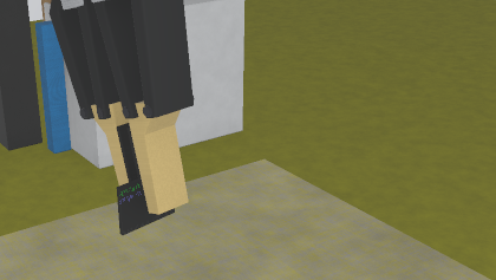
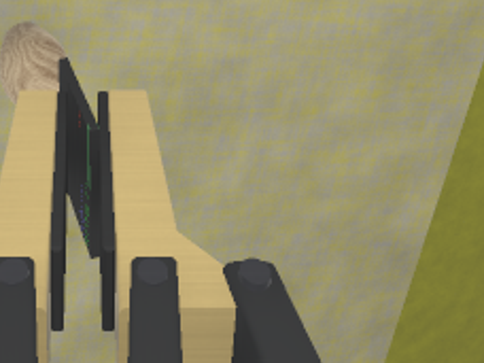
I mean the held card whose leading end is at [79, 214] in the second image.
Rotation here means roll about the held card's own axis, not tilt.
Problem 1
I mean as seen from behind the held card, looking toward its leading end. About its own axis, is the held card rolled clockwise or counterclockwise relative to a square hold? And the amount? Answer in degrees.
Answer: counterclockwise, 16 degrees
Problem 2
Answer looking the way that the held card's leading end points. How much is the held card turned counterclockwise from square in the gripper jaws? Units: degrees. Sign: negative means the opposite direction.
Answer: 16
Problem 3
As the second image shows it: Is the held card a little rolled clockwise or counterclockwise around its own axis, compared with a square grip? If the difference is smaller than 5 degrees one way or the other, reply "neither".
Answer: counterclockwise
